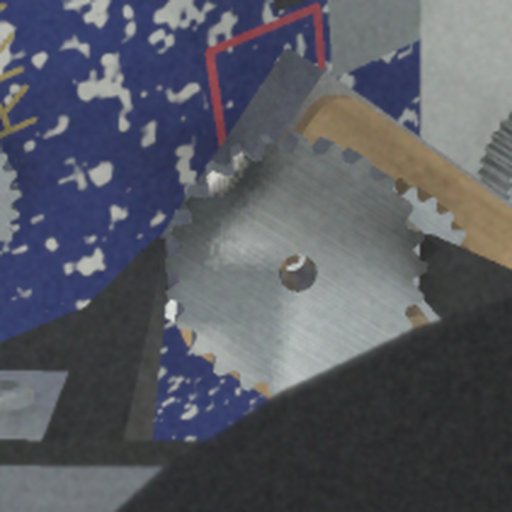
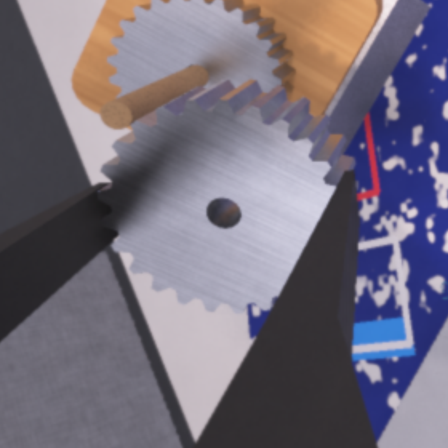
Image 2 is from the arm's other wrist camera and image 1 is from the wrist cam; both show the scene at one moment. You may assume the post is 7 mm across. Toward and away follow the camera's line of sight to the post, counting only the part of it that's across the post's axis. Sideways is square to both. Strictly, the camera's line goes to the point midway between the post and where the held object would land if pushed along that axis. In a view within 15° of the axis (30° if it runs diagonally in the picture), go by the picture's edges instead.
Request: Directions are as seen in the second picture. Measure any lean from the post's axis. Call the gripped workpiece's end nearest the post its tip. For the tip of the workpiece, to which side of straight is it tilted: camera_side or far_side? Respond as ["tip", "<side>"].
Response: ["tip", "camera_side"]
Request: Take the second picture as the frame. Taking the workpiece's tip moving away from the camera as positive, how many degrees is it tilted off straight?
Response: -1.8°
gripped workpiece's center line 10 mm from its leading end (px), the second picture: [237, 198]
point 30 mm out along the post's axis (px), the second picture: [23, 161]
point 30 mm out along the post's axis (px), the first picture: [449, 379]
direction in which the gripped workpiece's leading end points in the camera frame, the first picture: [0.00, -0.16, 0.99]
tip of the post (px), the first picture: [416, 330]
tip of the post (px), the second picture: [115, 115]
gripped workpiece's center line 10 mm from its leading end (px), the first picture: [294, 264]
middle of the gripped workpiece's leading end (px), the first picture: [289, 254]
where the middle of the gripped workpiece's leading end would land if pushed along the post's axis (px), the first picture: [288, 252]
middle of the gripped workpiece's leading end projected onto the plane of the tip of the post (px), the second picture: [253, 178]
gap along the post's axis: 1 mm
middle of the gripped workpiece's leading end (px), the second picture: [252, 180]
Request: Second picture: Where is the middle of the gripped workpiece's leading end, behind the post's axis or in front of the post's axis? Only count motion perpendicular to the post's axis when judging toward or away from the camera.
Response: in front
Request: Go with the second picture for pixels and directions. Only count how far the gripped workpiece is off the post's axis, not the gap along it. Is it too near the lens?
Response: Yes
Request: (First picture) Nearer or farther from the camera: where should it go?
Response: farther
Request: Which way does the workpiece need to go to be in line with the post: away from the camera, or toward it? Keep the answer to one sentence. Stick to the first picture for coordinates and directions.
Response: It needs to go away from the camera.
